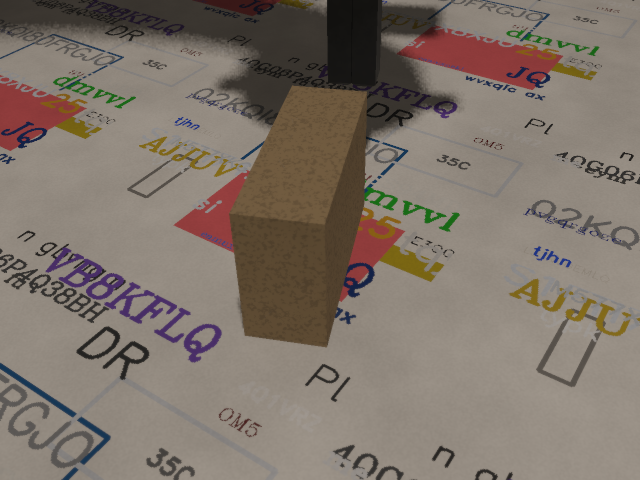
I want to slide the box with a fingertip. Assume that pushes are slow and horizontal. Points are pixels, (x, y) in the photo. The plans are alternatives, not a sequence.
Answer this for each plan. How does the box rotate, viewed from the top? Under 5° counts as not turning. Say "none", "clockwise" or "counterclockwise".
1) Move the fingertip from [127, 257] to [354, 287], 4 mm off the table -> counterclockwise
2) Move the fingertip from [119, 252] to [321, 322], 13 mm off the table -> counterclockwise
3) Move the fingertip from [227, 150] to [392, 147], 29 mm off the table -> clockwise
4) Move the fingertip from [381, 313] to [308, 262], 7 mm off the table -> clockwise
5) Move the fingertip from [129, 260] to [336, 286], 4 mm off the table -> counterclockwise
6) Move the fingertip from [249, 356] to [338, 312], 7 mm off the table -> counterclockwise
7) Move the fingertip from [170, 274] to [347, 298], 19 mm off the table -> counterclockwise
